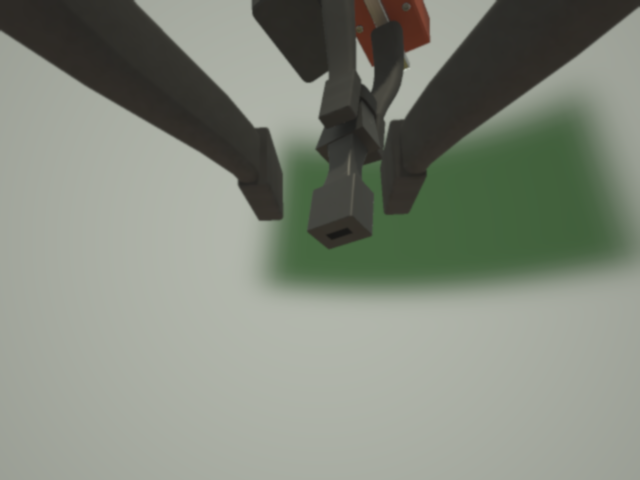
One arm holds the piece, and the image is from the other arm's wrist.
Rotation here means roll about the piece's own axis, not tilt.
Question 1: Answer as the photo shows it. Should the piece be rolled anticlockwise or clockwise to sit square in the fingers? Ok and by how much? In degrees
clockwise, 6°
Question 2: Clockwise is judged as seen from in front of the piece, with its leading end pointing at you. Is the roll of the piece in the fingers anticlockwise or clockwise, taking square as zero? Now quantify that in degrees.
anticlockwise, 6°
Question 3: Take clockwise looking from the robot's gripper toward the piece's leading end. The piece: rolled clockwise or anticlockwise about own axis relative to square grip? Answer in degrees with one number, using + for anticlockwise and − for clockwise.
-6
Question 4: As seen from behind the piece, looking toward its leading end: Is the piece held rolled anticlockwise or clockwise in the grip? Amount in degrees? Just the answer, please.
clockwise, 6°
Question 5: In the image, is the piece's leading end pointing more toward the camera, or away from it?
toward
